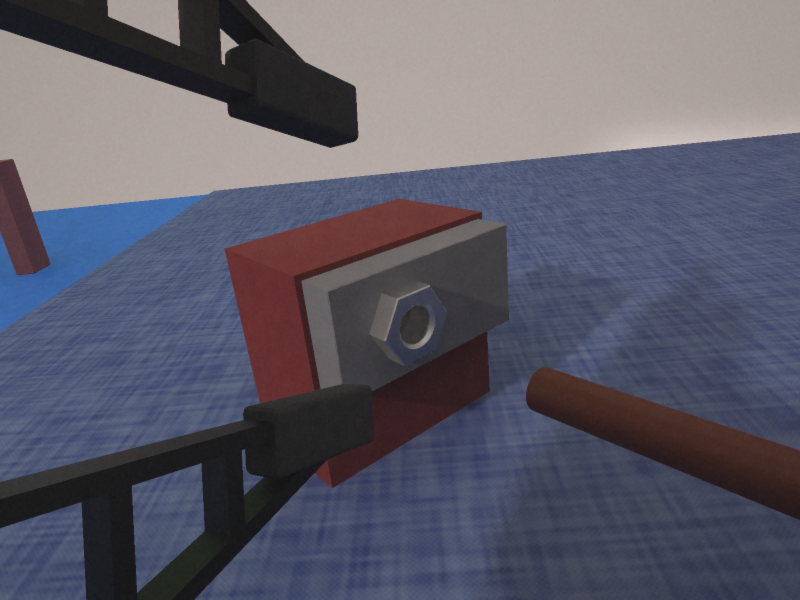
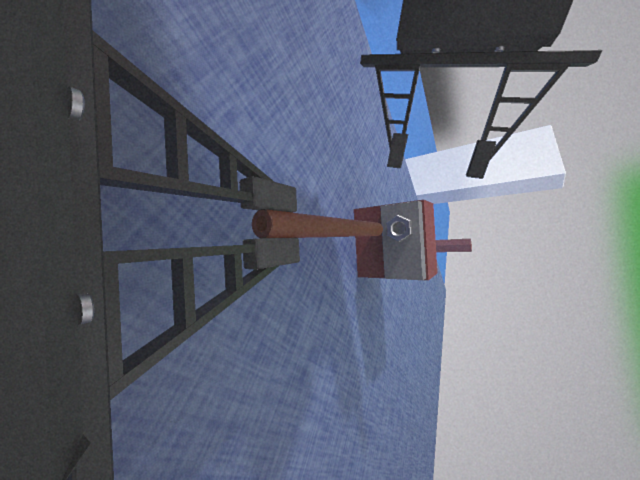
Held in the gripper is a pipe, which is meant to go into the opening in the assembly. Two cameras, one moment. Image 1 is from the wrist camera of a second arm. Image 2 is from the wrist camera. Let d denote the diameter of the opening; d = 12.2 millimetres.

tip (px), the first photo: x=540, y=389
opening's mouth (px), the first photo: x=417, y=326
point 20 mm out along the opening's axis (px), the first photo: x=466, y=345
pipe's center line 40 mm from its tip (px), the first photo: x=710, y=451
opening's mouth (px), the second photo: x=398, y=228
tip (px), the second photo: x=376, y=229
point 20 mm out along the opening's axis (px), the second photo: x=391, y=228
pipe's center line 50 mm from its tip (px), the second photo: x=350, y=228
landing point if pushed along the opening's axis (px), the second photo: x=393, y=229
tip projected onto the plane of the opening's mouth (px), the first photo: x=420, y=338
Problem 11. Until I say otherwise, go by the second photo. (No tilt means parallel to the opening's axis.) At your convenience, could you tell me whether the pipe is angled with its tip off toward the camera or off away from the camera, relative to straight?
Away
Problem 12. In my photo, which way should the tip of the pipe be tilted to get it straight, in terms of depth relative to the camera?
Toward the camera
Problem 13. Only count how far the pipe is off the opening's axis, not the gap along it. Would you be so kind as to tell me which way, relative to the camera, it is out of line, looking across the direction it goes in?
Away from the camera
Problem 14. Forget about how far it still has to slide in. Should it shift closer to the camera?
Yes
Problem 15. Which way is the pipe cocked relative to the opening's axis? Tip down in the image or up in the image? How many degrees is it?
down, 1°
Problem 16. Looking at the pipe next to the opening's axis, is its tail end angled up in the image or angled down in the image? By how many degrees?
up, 1°
